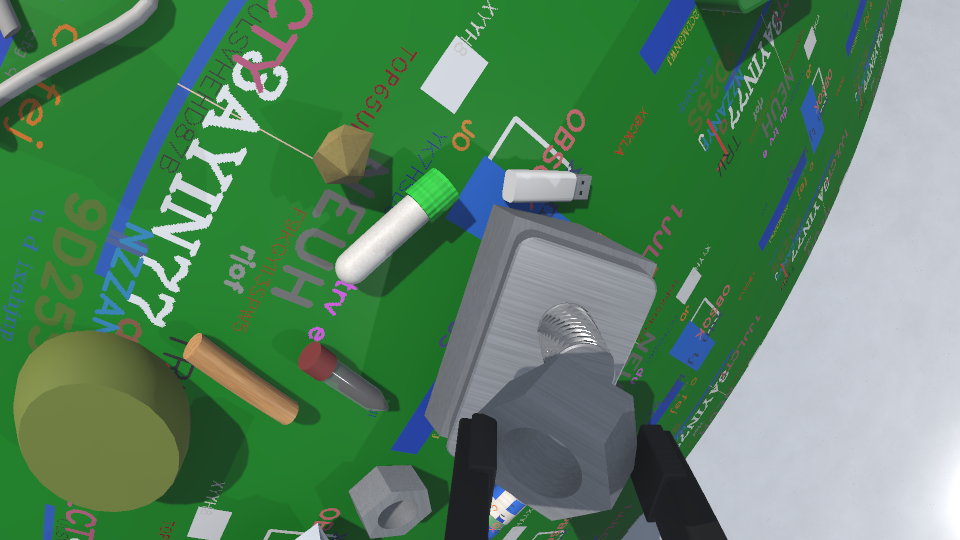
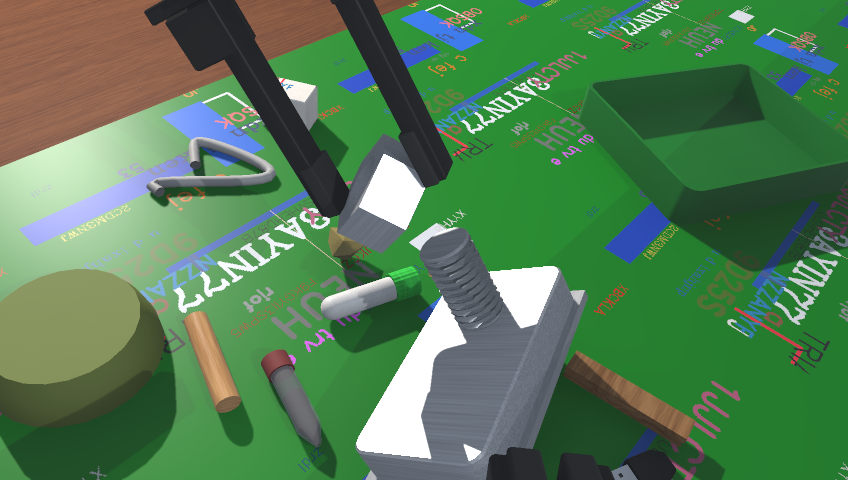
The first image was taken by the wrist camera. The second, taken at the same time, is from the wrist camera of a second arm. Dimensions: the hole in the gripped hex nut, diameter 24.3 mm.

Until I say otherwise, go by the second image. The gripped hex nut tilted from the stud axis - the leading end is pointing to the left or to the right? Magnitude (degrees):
right, 33°

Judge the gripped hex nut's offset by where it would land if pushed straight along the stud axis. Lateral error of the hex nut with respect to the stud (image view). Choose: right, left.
Left

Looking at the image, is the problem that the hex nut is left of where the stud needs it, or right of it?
It's left of it.

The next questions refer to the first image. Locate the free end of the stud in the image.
(582, 376)

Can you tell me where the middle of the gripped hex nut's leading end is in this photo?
(573, 419)

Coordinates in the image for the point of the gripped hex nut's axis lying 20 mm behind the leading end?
(540, 463)

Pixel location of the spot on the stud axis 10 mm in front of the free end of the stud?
(587, 390)

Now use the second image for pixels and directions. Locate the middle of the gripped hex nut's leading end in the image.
(404, 204)

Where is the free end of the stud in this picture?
(443, 243)

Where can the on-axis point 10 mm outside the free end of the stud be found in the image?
(433, 224)

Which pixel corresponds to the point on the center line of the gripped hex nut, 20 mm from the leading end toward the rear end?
(361, 182)

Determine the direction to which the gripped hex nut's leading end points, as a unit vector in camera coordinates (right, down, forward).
[0.86, 0.42, 0.29]

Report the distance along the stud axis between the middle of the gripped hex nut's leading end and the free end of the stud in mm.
23.6 mm

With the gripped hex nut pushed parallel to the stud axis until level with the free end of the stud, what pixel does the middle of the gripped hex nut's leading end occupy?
(429, 249)

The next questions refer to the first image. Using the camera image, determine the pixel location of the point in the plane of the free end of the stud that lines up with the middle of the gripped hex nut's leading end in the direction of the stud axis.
(563, 381)
